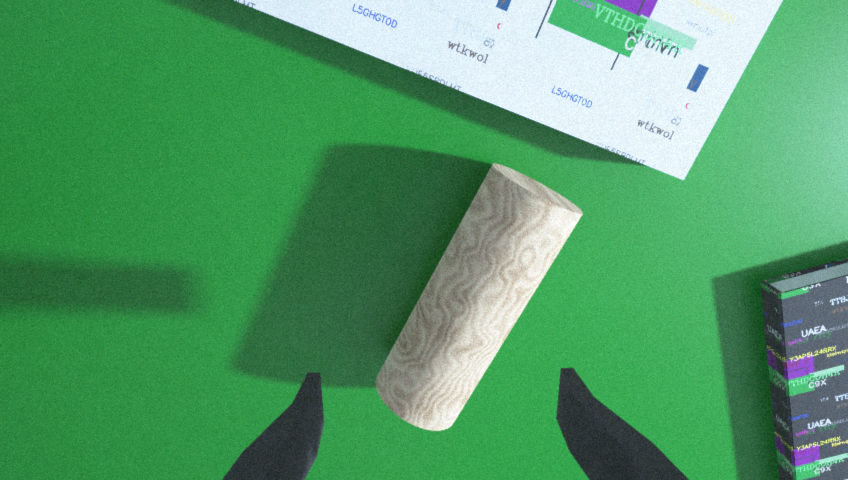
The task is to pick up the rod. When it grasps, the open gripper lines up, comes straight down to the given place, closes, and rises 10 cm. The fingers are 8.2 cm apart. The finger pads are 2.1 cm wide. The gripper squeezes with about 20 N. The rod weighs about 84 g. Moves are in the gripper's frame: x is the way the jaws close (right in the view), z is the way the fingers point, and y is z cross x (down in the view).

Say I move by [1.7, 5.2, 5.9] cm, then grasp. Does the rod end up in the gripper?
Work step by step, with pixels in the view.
Open fingertips: [383, 413] and [553, 410]
Their height above the table: 1.2 cm
Way in: clear.
The fingers overlap it by 2.5 cm from their tips.
They only catch its edge, so the first finger pushes it aside.
Answer: No

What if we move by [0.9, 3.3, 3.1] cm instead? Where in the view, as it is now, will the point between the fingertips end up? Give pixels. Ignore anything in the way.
[458, 418]

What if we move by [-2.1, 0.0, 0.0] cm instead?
[380, 397]

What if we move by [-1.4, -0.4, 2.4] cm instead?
[401, 349]

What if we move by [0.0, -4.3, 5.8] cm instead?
[433, 225]

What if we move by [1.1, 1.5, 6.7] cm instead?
[456, 336]

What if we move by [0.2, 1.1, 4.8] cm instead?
[439, 350]
